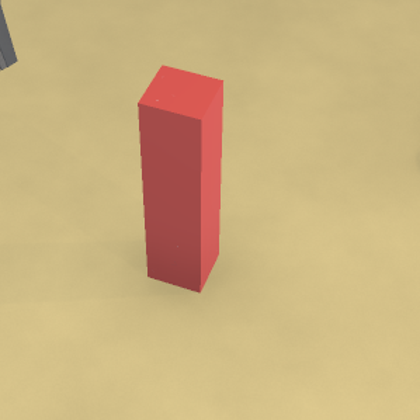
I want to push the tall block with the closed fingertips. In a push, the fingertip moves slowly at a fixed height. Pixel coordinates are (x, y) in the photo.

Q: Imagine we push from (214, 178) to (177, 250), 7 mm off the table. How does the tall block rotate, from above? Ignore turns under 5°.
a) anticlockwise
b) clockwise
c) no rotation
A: a
